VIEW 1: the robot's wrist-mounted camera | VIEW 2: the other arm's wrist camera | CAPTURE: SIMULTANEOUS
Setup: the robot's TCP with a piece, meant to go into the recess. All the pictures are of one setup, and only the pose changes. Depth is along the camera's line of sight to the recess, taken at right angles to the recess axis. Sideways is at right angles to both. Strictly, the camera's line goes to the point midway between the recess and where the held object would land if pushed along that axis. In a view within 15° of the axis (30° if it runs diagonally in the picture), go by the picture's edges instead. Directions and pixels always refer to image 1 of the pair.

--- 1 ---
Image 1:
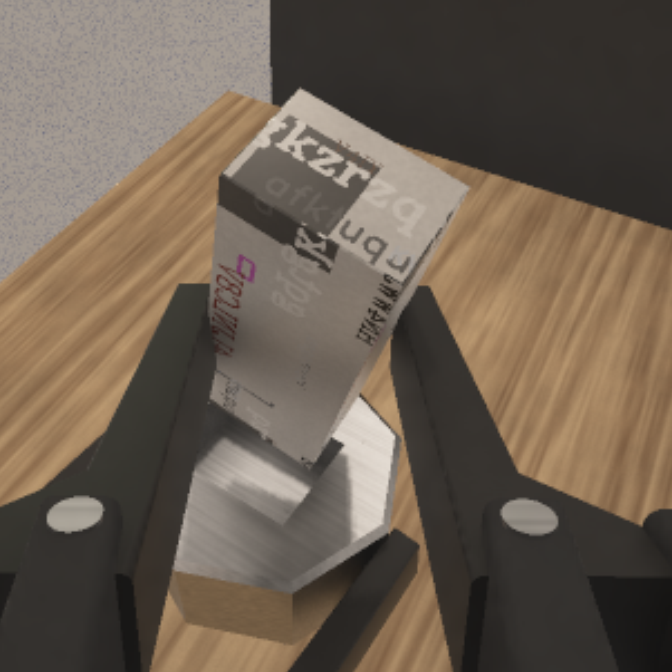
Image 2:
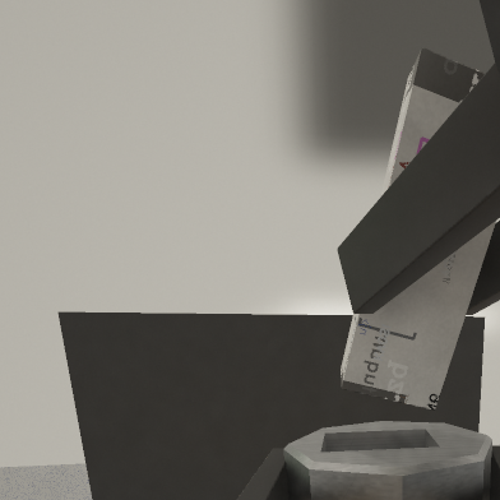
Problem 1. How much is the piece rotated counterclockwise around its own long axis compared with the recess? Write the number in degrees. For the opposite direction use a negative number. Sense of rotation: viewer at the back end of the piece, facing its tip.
3
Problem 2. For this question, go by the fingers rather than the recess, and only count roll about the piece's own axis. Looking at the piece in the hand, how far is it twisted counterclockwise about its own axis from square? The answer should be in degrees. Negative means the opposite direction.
-32
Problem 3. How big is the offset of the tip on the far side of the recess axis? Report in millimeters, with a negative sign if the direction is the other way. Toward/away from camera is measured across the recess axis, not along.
2
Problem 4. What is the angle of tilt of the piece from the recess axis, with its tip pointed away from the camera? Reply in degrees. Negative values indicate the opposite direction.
17
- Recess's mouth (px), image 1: (254, 448)

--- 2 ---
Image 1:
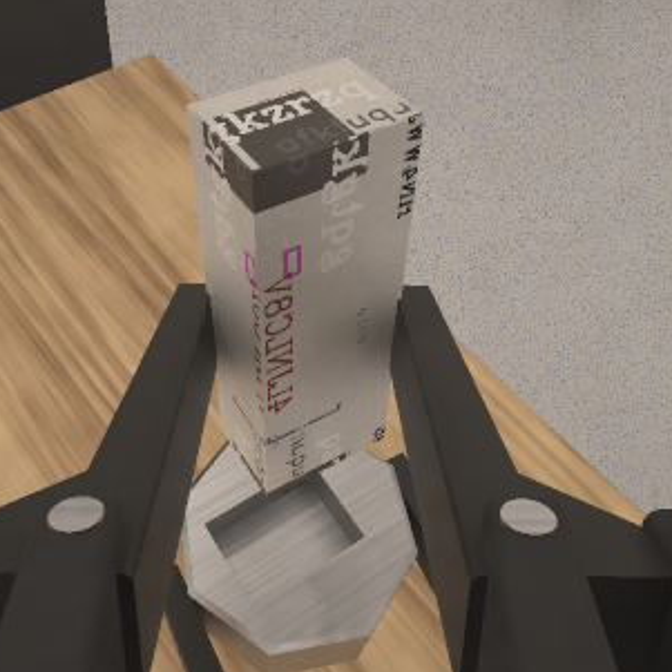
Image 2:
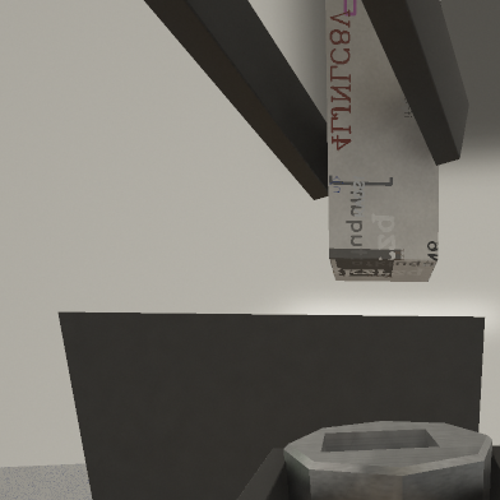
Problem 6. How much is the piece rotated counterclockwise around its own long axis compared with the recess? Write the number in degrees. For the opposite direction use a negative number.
-3
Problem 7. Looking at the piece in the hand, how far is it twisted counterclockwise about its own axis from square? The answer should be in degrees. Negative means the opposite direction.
32
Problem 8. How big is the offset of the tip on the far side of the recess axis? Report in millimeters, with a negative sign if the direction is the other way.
3
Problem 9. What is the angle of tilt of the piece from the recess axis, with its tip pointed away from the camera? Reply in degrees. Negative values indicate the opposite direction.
-9
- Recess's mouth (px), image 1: (284, 530)

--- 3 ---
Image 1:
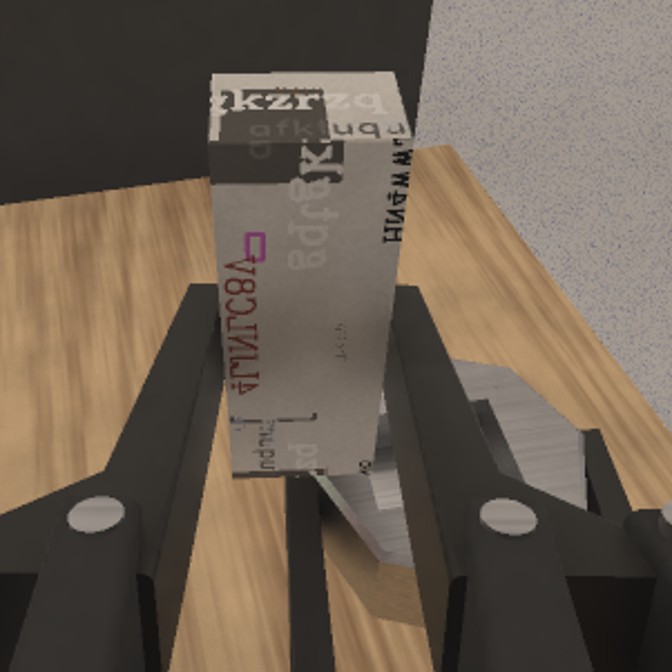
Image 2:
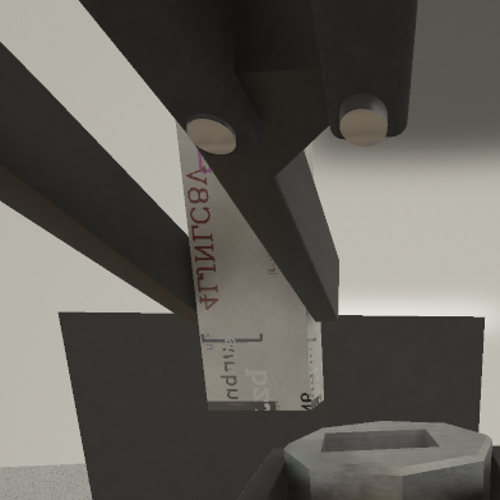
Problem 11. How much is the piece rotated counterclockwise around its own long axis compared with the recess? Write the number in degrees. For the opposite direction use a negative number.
-7
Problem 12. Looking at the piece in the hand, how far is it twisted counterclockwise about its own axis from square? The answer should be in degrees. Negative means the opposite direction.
3
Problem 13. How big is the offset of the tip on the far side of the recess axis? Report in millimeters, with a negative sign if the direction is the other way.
-7
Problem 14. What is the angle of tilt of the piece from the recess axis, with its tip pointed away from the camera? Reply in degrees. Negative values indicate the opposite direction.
0
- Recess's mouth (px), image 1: (436, 450)

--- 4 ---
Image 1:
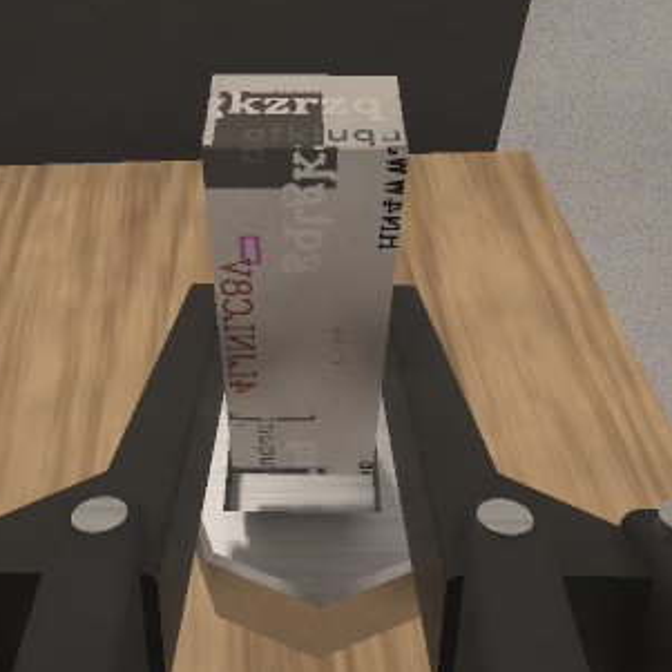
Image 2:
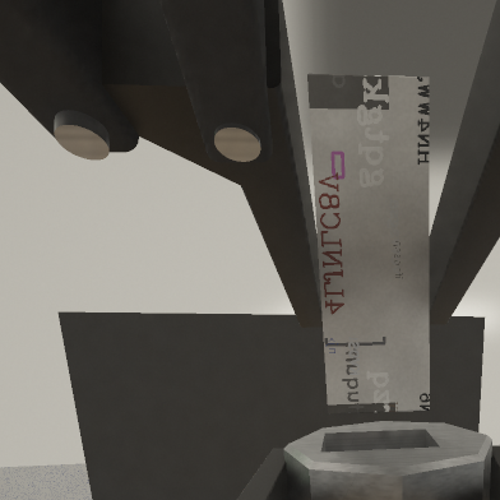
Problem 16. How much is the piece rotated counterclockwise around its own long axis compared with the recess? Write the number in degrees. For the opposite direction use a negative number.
0
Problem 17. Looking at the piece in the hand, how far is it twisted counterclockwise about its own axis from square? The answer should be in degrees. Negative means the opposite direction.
0
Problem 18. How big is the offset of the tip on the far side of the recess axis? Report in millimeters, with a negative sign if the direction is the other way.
0
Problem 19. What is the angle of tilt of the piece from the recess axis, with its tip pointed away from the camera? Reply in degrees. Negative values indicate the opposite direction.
0
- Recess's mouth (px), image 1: (302, 461)

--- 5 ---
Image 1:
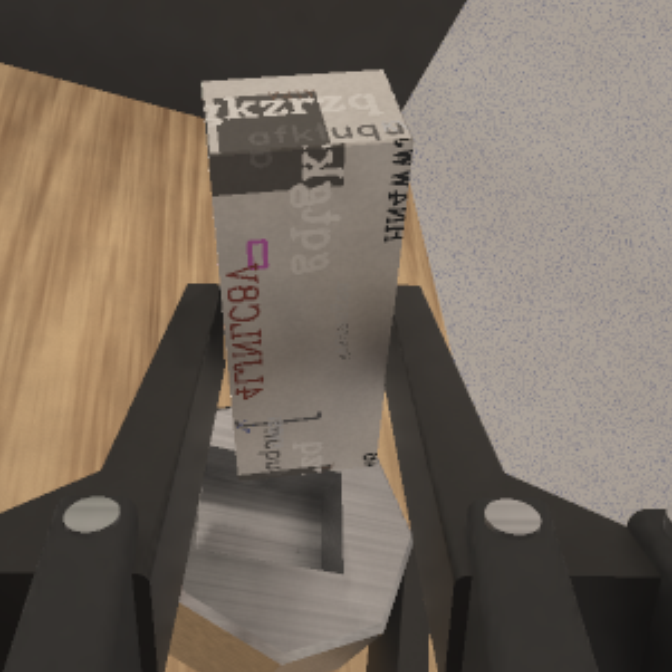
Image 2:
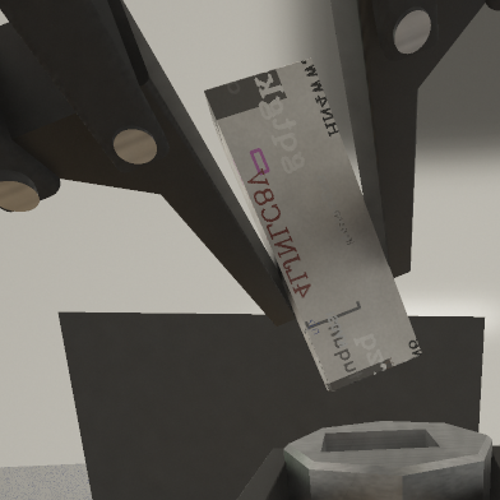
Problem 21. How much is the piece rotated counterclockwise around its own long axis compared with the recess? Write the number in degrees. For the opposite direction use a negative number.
8
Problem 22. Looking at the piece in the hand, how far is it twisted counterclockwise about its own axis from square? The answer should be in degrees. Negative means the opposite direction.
8
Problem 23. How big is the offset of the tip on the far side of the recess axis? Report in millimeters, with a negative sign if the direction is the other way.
5
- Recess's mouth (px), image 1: (273, 507)

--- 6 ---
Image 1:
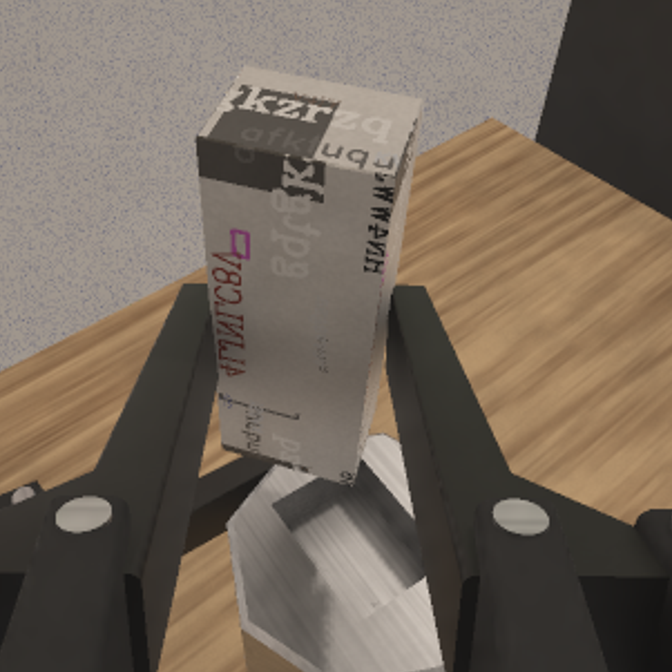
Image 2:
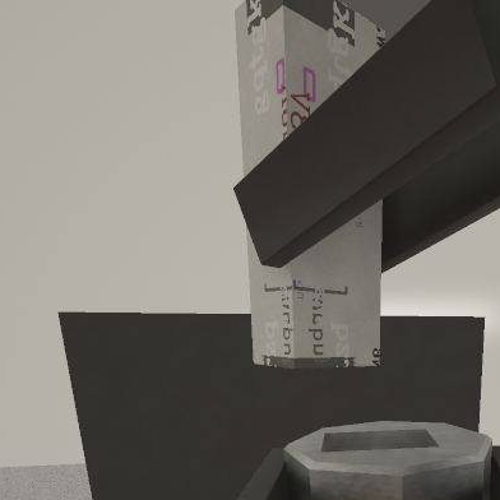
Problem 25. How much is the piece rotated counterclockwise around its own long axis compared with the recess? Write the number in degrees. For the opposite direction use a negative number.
39
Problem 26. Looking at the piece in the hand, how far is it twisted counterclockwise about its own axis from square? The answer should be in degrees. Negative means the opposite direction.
-17
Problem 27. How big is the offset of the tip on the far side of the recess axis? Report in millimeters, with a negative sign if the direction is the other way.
9
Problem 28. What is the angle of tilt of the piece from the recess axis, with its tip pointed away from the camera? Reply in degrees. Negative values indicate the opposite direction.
2
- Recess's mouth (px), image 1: (357, 531)
